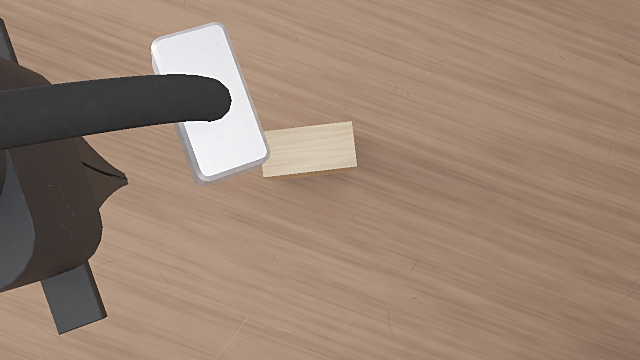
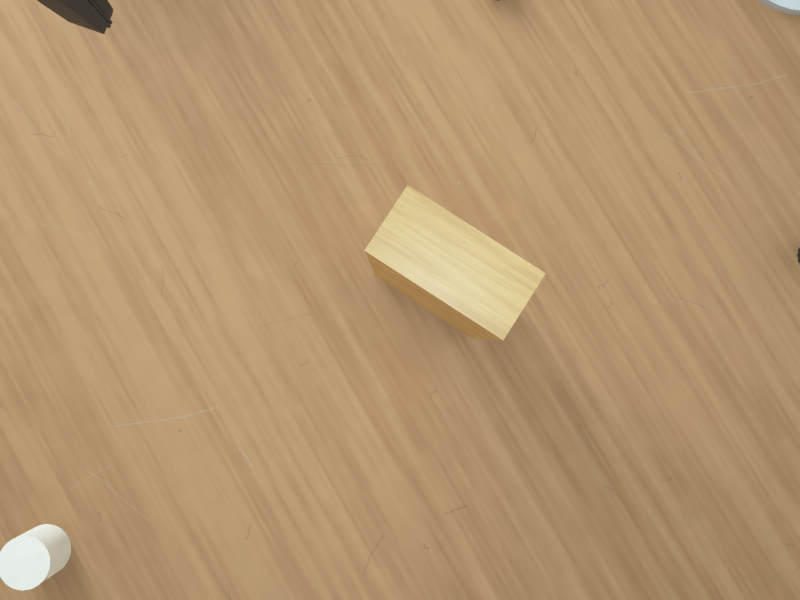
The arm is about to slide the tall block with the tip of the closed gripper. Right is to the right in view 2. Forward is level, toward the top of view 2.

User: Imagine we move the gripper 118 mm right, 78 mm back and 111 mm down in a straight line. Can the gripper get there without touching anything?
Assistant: No
